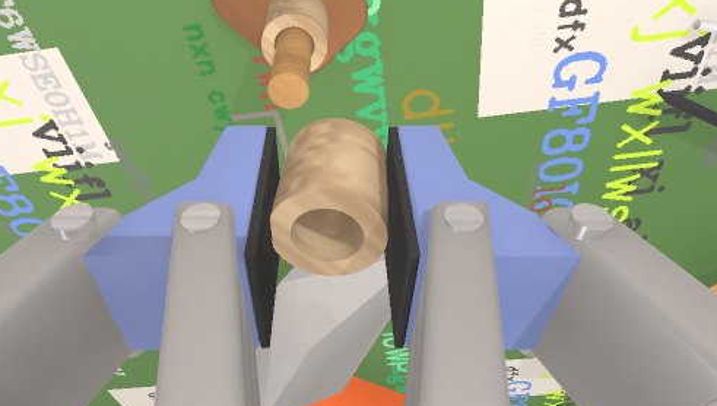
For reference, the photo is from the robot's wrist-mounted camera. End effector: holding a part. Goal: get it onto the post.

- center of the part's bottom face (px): (337, 159)
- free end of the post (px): (288, 91)
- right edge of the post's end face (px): (308, 92)
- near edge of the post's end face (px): (288, 73)
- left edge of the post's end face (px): (267, 89)
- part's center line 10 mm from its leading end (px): (332, 196)
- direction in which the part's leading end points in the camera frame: [0.09, -0.60, 0.80]

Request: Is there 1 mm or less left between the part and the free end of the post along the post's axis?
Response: no
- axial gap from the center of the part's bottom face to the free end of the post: 29.2 mm
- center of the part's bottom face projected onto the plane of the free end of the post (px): (336, 78)

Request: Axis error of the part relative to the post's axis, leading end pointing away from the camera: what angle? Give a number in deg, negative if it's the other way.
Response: 2

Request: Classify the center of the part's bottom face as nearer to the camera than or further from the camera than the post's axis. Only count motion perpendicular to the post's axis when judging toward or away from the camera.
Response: nearer

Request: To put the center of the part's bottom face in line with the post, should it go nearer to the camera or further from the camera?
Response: further

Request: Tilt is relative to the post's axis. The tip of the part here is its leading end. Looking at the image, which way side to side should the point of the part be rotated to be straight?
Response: Left

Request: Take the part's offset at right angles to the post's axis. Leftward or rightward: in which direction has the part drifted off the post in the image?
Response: Rightward

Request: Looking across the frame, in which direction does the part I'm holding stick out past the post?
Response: To the right.
